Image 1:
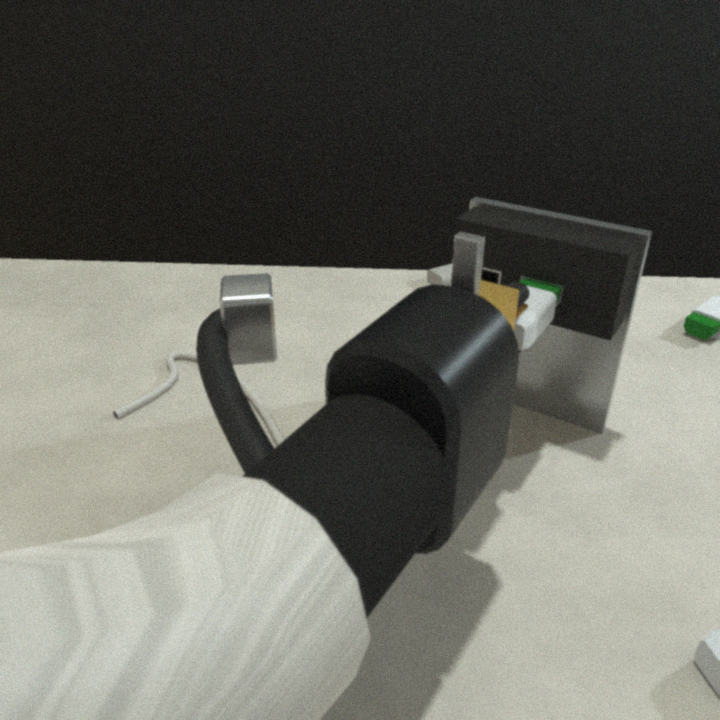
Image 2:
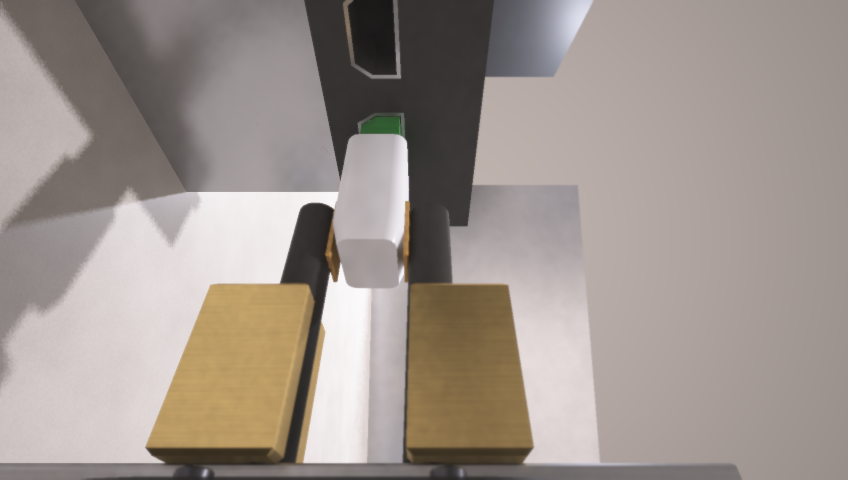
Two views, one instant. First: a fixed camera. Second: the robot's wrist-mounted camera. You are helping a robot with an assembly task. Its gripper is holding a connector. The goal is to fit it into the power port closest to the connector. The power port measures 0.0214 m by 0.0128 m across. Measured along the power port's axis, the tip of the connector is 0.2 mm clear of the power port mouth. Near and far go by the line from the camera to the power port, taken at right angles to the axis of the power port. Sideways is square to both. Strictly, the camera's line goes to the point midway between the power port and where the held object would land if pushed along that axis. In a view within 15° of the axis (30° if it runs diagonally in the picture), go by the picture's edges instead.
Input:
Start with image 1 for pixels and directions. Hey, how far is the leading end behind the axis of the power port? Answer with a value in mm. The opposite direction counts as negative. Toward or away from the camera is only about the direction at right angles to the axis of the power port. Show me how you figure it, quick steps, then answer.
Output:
Image 1: leading end at (540, 293), power port at (540, 293)
Image 2: leading end at (382, 144), power port at (382, 143)
Let g be the gap along the axis, d the offset away from image 1's camera, and s the offset to the right in image 1
s ≈ 0.1 mm
In image 1 it looks 0.1 mm out along the axis: 0.5 g + 0.86 d = 0.1
In image 2 it looks 0.1 mm out along the axis: 0.6 g - 0.29 d + 0.75 s = 0.1
Solving: g = 0.1 mm, d = 0.1 mm
Final answer: 0.1
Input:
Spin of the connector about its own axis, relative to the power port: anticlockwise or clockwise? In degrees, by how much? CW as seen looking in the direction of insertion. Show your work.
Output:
Across its leading end, its midline runs from (521, 289) to (559, 298)
Matched to the power port, that would run from (521, 289) to (559, 298)
So it's rolled about 0°
Final answer: 0°
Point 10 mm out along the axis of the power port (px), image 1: (533, 300)
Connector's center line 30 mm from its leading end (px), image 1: (519, 316)
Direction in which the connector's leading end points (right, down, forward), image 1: [0.54, -0.45, 0.71]
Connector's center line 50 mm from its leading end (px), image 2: (369, 264)
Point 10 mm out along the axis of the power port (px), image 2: (380, 163)
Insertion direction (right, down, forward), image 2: [0.00, -0.76, 0.65]
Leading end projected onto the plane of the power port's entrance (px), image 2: (382, 143)
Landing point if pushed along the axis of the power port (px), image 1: (540, 293)
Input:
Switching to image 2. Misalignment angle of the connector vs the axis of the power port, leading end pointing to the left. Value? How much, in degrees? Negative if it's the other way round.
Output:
0
